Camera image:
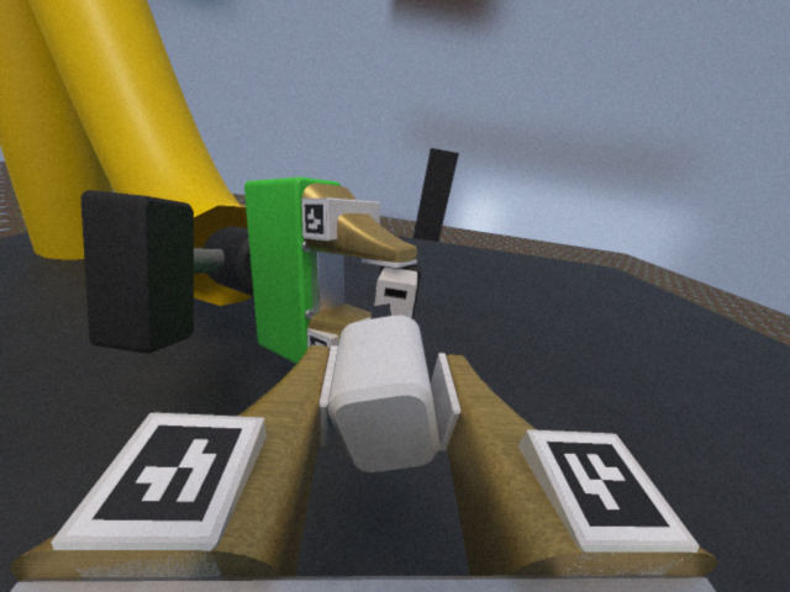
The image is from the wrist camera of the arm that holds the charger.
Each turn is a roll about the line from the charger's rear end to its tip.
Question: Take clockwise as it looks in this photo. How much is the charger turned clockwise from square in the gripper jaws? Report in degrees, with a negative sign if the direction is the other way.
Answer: -17
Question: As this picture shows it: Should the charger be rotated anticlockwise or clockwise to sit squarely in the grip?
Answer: clockwise
